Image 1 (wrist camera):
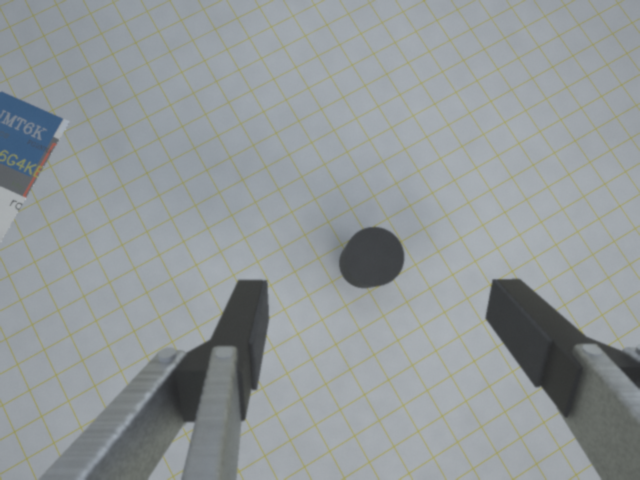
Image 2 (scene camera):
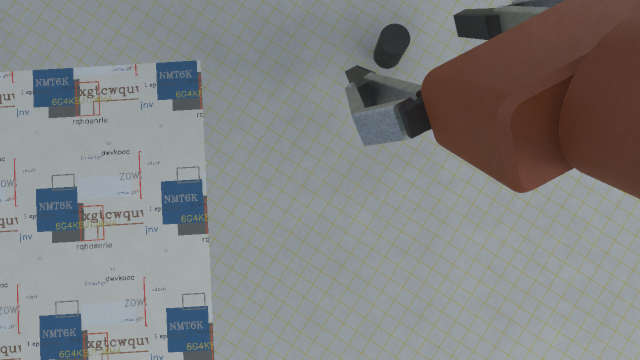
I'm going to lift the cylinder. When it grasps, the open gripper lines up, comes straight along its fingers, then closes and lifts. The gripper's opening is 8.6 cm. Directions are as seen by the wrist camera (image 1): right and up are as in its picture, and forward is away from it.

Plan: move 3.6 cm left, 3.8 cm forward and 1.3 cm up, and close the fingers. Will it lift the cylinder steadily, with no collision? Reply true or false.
false

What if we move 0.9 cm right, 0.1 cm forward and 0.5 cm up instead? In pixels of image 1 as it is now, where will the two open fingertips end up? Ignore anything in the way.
(292, 286) and (509, 285)

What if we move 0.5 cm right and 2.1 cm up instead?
(282, 245) and (501, 245)
